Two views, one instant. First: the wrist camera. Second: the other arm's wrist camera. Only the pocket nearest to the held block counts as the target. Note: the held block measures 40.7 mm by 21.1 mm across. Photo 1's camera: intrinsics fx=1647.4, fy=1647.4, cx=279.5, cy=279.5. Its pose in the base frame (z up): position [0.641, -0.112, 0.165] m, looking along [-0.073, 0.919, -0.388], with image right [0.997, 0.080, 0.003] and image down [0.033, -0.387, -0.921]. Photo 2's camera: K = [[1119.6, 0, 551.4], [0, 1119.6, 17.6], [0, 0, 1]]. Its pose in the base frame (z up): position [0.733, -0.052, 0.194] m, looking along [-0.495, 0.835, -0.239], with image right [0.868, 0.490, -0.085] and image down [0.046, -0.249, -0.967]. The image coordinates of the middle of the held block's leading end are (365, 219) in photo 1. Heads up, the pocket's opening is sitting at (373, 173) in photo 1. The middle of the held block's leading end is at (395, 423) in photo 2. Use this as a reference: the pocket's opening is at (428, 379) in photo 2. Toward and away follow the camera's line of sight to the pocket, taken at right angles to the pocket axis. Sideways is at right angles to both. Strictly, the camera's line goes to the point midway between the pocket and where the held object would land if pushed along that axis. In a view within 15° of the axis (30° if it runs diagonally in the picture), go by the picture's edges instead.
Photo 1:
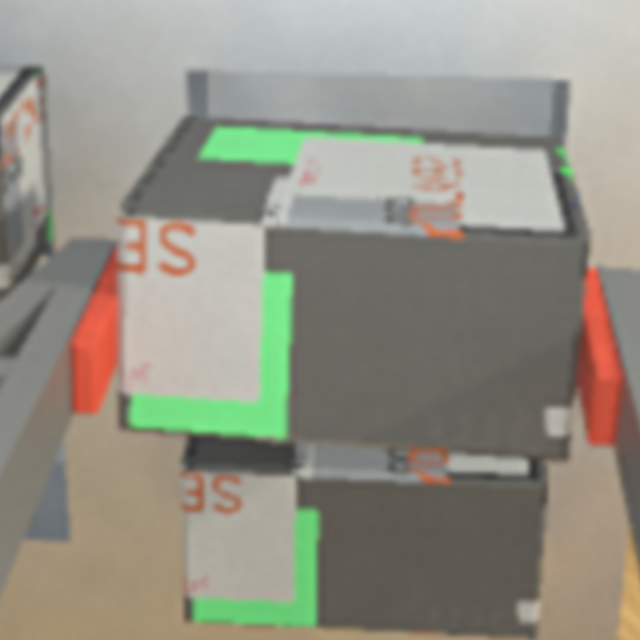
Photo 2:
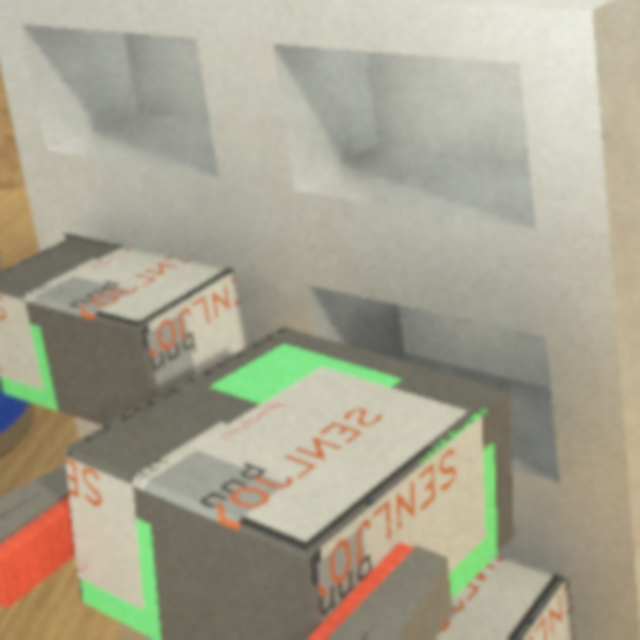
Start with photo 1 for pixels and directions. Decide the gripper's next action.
Swing the held block's back end 5° away from the viewer, pivoting on its leading end. Shift the held block 3 mm toward the viewer. Then push it straight in.
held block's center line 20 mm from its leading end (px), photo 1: (356, 274)
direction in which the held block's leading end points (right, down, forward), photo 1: [0.09, -0.30, 0.95]
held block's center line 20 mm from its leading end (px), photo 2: (298, 496)
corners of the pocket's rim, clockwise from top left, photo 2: (308, 285), (546, 336), (560, 483), (328, 416)
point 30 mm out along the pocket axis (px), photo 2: (290, 502)
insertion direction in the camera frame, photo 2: [0.49, -0.25, 0.84]
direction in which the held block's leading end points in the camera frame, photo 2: [0.51, -0.16, 0.85]
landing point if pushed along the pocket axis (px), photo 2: (427, 394)
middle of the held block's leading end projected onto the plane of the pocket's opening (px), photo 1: (368, 195)
